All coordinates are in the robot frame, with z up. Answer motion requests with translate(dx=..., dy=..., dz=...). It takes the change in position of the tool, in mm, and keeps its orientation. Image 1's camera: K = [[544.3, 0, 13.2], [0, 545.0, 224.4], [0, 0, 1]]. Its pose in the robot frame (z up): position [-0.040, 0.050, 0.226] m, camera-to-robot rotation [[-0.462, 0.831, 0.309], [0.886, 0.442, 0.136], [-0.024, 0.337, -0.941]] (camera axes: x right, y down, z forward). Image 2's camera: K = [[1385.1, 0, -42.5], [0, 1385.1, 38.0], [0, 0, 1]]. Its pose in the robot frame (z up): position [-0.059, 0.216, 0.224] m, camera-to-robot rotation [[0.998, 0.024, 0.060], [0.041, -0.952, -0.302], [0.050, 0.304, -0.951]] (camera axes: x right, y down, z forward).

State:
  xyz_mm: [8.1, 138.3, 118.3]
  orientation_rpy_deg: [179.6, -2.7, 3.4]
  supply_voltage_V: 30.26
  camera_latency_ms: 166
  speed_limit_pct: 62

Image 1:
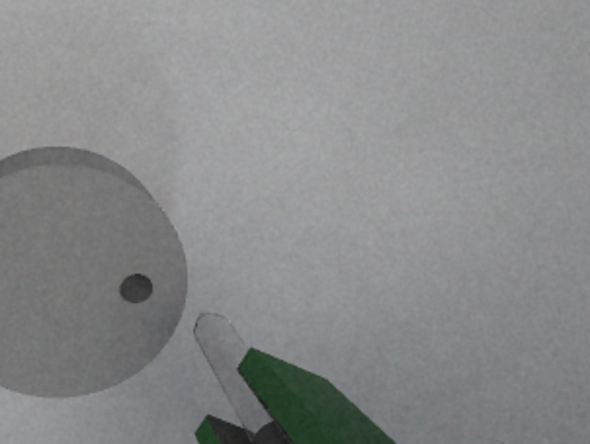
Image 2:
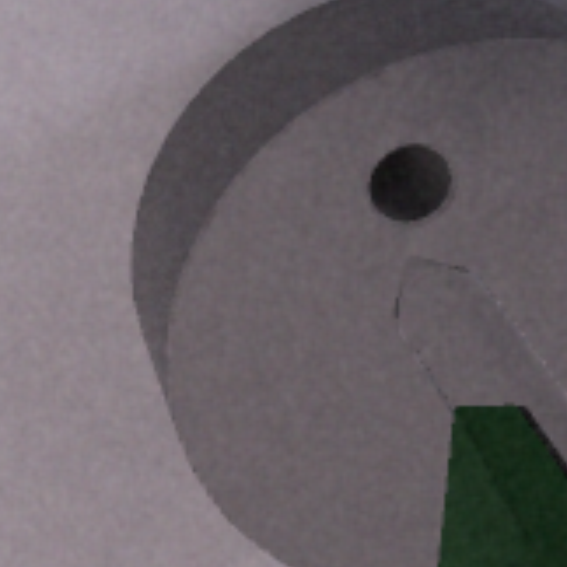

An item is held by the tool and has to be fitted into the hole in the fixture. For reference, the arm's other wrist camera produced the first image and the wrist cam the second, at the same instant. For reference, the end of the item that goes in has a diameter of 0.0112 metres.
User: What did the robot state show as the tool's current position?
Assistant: [8.1, 138.3, 118.3]

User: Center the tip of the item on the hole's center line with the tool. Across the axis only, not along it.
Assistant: translate(dx=15.3, dy=-6.3, dz=0.0)
